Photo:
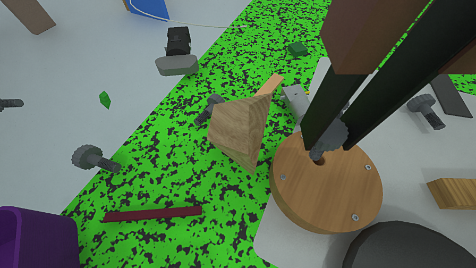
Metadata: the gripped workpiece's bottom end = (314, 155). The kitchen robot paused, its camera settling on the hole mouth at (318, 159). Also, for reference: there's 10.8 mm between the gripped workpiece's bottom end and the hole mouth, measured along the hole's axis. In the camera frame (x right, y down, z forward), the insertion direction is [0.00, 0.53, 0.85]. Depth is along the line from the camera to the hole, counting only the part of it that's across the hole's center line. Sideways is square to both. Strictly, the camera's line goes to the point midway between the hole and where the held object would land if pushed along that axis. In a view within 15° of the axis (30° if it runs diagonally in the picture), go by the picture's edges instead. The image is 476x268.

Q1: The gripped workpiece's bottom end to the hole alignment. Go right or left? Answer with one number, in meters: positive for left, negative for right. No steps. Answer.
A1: -0.0049
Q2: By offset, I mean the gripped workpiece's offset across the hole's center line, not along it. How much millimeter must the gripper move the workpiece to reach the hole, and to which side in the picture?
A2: 4.9 mm to the right
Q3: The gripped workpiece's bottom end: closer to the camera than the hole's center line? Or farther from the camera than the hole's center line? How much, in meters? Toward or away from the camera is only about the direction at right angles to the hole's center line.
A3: closer, 0.0066 m
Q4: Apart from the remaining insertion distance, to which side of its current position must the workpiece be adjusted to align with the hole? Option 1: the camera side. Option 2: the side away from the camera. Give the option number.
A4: 2
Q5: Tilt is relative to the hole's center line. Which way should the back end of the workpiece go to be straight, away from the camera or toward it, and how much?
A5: Away from the camera, 5 degrees.
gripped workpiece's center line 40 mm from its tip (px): (328, 130)
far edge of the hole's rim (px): (322, 155)
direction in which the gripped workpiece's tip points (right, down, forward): [0.11, 0.53, 0.84]
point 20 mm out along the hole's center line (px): (328, 149)
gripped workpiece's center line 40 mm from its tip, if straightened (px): (335, 129)
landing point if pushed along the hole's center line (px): (310, 160)
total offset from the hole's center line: 0.0082 m
